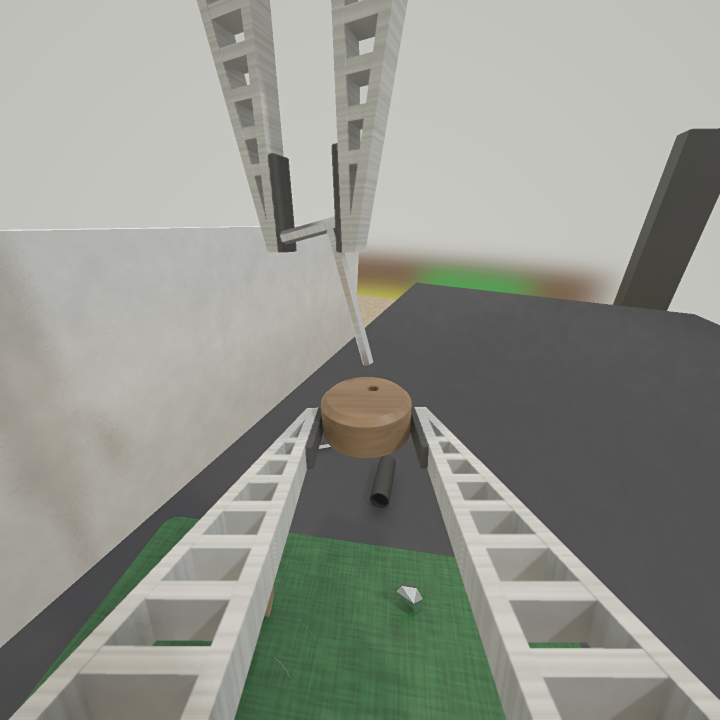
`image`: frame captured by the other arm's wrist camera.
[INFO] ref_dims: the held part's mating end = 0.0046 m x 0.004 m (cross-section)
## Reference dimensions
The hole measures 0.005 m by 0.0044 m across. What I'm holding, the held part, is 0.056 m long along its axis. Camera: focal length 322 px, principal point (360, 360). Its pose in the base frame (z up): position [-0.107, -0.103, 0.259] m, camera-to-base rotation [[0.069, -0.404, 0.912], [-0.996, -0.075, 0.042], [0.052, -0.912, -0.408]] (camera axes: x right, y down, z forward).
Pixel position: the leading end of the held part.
(368, 363)
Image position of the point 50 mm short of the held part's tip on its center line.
(334, 236)
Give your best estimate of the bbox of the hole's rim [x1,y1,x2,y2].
[367, 385, 378, 390]
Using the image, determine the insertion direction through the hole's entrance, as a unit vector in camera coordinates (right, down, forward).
[0.03, 0.91, 0.41]
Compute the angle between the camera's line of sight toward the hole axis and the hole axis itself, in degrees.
60°
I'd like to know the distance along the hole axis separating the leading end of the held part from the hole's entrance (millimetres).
9.5 mm
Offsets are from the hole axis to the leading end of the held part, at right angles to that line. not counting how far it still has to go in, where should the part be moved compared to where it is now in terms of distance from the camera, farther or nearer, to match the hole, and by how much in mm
nearer, 3.7 mm
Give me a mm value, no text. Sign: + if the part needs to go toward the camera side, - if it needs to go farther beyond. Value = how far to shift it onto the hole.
3.7
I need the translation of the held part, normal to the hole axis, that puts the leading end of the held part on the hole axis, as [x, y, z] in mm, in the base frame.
[-3.6, -2.0, 0.1]
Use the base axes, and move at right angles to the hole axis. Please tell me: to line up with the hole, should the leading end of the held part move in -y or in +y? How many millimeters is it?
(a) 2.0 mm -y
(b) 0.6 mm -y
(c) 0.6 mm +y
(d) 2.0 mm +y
a
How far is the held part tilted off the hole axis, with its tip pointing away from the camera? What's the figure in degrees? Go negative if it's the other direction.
0
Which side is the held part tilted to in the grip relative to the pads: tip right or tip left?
Right
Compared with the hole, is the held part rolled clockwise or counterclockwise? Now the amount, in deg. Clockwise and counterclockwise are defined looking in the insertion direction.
Can't tell exactly from this view: somewhere between 15° clockwise and 26° counterclockwise. I'd look again from closer, or from another side.
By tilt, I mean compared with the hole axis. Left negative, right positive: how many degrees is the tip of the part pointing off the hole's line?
13°
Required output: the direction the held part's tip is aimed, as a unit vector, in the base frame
[0.02, -0.30, -0.96]
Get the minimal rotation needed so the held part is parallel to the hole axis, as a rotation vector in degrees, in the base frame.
[13, 1, 0]
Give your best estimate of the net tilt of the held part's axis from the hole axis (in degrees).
13°
